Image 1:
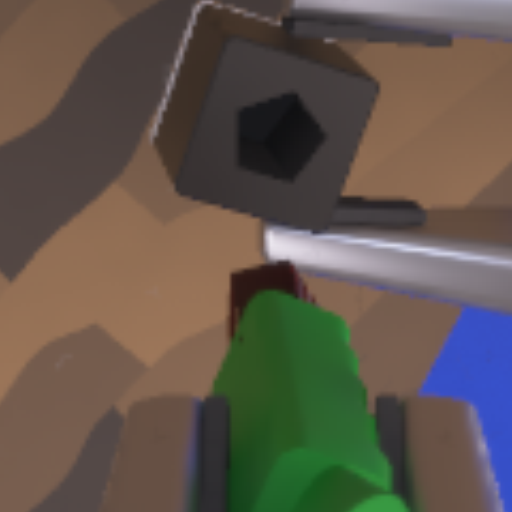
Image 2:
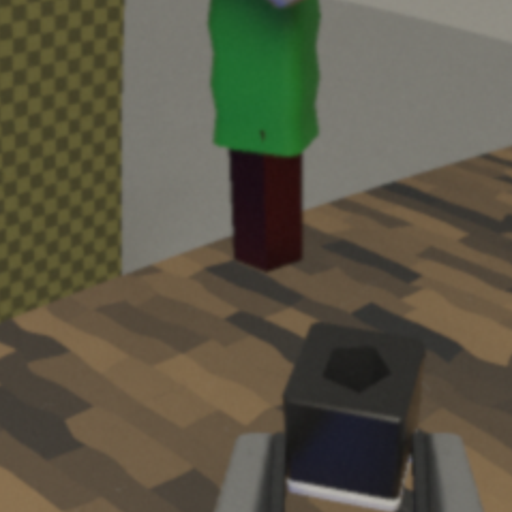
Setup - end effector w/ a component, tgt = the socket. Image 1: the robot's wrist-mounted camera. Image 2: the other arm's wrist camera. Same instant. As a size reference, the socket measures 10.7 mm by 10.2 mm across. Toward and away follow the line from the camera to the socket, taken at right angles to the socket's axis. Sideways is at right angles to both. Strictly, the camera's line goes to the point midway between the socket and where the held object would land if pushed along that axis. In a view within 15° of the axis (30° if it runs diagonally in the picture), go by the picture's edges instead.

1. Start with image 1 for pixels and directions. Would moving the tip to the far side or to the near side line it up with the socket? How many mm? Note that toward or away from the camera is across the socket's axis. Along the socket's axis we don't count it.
8.3 mm to the near side
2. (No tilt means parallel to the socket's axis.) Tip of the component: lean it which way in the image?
Left
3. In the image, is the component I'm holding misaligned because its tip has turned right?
Yes
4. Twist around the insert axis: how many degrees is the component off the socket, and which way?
4°, clockwise
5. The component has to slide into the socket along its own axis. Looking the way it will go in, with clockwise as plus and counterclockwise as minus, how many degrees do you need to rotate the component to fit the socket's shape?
-4°
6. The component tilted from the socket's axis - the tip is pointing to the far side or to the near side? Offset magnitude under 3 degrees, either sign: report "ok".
far side
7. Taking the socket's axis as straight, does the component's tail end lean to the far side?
no
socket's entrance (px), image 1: [277, 137]
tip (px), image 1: [269, 301]
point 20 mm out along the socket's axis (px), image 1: [313, 186]
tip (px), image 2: [269, 255]
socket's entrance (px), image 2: [356, 367]
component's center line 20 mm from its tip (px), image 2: [266, 127]
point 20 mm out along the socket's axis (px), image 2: [358, 266]
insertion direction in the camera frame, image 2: [-0.01, 0.63, 0.78]
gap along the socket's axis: 19.6 mm
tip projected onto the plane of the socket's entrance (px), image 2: [275, 353]
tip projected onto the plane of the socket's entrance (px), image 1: [238, 244]
